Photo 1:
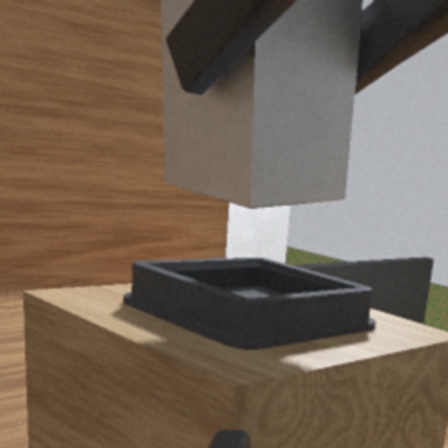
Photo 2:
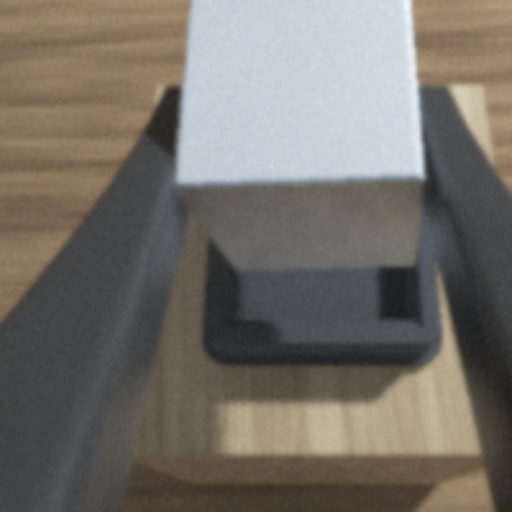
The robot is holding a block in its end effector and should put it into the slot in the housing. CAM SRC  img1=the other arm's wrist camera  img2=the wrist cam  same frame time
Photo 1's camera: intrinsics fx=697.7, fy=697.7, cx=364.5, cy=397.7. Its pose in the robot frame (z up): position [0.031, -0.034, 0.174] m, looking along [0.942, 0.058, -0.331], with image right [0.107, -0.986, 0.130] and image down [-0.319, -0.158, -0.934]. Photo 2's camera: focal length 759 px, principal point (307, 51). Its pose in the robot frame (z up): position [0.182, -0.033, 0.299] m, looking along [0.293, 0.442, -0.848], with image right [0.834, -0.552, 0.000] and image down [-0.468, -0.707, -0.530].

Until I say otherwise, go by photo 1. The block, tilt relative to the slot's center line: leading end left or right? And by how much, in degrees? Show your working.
Leading end at (256, 192)
30 mm back along its center line: (260, 64)
If it were straight, that would be at (265, 65)
The difference has a component of 5.1 px left
At about 4.2 px/mm, that's 5.1 / 4.2 = 1.2 mm
Its tail end leans asin(1.2 / 30) = 2° that way, so its leading end points right
Final answer: Right, 2°
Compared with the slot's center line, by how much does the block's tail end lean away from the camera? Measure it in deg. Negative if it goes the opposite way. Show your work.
If it were straight, the block would be seen about 86° from end-on
It's seen about 80° from end-on
Its tail end leans 86 - 80 = 6° toward the camera, so its leading end points away from the camera
Final answer: -6
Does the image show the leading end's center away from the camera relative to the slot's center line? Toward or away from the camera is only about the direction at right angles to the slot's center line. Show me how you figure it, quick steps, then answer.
Photo 1: leading end at (256, 192), slot at (255, 275)
Photo 2: leading end at (323, 183), slot at (322, 230)
Let g be the gap along the axis, d the offset away from photo 1's camera, and s the offset to the right in photo 1
s ≈ -1.5 mm
In photo 1 it looks 21.3 mm out along the axis: 0.98 g + 0.18 d = 21.3
In photo 2 it looks 8.9 mm out along the axis: 0.32 g + 0.74 d - 0.6 s = 8.9
Solving: g = 21.5 mm, d = 1.5 mm
Final answer: Yes
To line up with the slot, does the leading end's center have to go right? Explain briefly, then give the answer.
Leading end at (256, 192), slot at (255, 275)
Gap along the axis ≈ 21.4 mm
Pushed straight in, it lands at (250, 273)
Its miss has a component of 5.5 px left
Scale that way ≈ 3.78 px/mm
Offset = 5.5 / 3.78 = 1.5 mm
Final answer: Yes
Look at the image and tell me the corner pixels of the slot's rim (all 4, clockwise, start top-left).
(155, 264), (260, 260), (351, 286), (249, 295)
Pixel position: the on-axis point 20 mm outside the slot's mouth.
(261, 198)
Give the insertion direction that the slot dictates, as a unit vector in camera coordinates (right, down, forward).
[-0.13, 0.93, 0.33]
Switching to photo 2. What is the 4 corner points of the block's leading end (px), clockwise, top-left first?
(246, 112), (400, 105), (411, 263), (239, 268)
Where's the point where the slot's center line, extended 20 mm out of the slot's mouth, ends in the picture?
(323, 196)
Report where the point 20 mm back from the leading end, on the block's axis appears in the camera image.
(314, 144)
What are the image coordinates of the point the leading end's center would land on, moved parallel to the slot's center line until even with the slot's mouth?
(322, 220)
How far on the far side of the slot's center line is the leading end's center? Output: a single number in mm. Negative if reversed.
2.2
